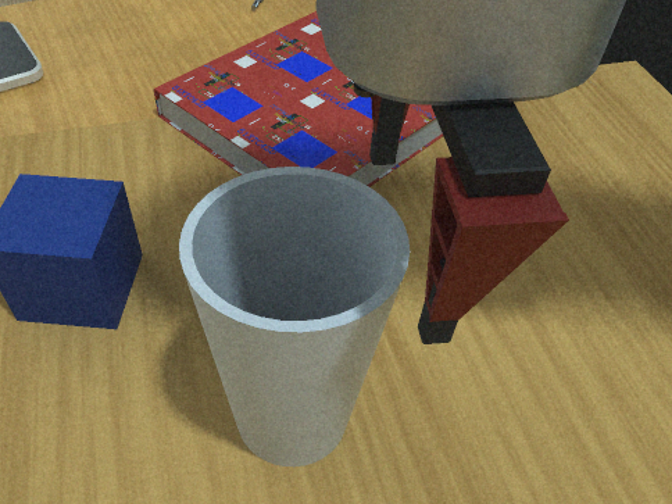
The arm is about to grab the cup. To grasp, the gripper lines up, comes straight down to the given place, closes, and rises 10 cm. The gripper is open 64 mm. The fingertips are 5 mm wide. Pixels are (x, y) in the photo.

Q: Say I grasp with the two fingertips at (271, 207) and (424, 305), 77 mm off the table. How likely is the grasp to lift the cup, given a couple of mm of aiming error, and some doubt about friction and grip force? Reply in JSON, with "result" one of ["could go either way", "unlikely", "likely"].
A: {"result": "could go either way"}
